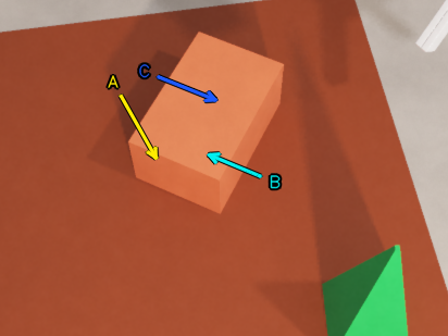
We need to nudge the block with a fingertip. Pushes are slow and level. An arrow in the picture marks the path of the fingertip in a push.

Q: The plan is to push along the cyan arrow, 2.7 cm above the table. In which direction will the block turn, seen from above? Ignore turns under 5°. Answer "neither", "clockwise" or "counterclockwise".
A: clockwise
